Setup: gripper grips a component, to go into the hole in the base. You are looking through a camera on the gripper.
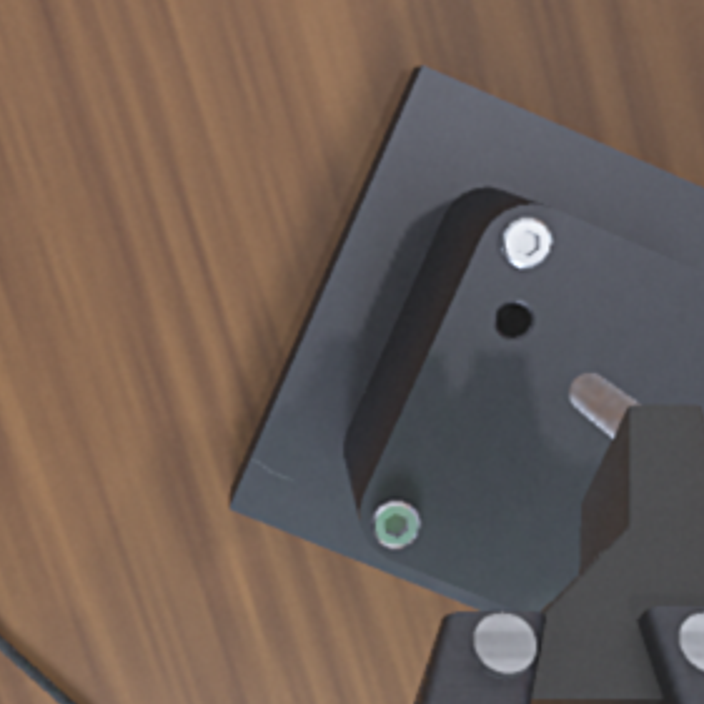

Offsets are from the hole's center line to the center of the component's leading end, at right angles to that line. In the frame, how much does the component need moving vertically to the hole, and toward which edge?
4.1 mm, toward the top edge
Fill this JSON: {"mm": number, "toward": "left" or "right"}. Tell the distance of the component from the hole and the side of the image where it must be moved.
{"mm": 3.7, "toward": "left"}
